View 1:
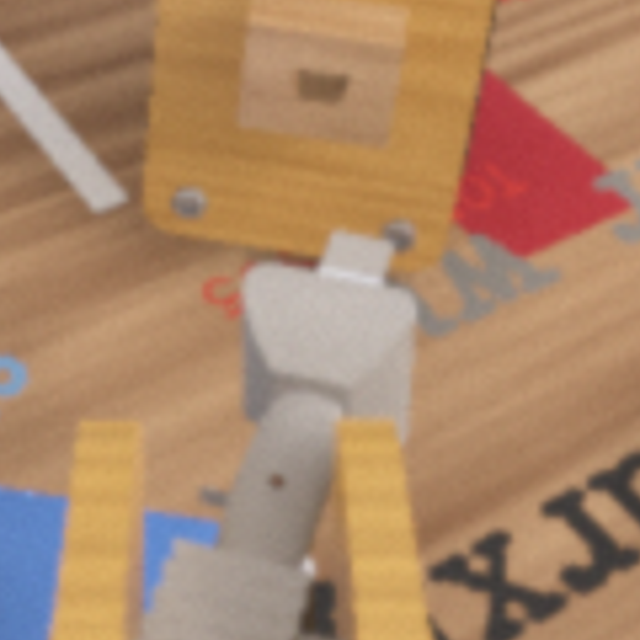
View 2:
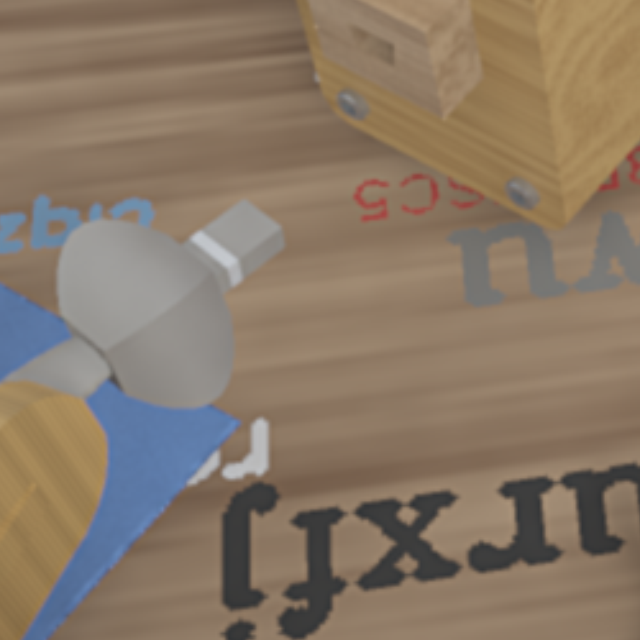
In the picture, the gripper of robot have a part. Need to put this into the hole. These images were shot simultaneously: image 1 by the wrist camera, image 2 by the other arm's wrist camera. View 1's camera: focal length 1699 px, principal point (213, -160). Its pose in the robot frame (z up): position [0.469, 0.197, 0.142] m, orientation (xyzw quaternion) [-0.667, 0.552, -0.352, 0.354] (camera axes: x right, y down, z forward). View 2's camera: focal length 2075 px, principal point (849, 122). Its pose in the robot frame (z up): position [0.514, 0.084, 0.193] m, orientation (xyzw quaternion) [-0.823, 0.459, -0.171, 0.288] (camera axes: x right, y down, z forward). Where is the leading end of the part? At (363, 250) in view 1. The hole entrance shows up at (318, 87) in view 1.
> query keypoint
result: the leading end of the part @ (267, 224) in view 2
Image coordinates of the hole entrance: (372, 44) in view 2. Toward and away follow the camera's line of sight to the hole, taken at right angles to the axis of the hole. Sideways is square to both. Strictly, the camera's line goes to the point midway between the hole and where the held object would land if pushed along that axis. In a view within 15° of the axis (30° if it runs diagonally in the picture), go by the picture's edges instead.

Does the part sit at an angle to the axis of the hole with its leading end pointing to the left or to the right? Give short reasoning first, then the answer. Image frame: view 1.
Leading end at (363, 250)
30 mm back along its center line: (277, 500)
If it were straight, that would be at (337, 519)
The difference has a component of 62.6 px to the left
At about 12.97 px/mm, that's 62.6 / 12.97 = 4.8 mm
Its back end leans asin(4.8 / 30) = 9° that way, so its leading end points to the right
Answer: Right
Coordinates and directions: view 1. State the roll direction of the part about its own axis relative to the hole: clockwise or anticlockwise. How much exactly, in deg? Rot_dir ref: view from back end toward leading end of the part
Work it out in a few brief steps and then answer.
Across its leading end, its midline runs from (333, 244) to (393, 256)
Matched to the hole, that would run from (334, 242) to (393, 258)
So it's rolled about 5° anticlockwise
Answer: Anticlockwise, 5°
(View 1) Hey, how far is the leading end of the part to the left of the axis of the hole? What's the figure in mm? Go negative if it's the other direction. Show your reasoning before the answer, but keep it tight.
Leading end at (363, 250), hole at (318, 87)
Gap along the axis ≈ 23.2 mm
Pushed straight in, it lands at (378, 95)
Its miss has a component of 60.0 px to the right
Scale that way ≈ 9.61 px/mm
Offset = 60.0 / 9.61 = 6.2 mm
Answer: -6.2
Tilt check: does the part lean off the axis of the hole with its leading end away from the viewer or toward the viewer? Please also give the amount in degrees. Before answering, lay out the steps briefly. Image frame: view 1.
If it were straight, the part would be seen about 43° from end-on
It's seen about 42° from end-on
Its back end leans 43 - 42 = 1° toward the viewer, so its leading end points away from the viewer
Answer: Away, 1°
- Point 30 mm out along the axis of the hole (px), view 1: (289, 292)
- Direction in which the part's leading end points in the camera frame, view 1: [0.30, -0.44, 0.85]
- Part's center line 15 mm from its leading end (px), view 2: (139, 320)
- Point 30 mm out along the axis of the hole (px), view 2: (169, 245)
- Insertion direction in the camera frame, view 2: [0.52, -0.66, 0.55]
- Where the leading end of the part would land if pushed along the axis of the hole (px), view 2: (420, 68)
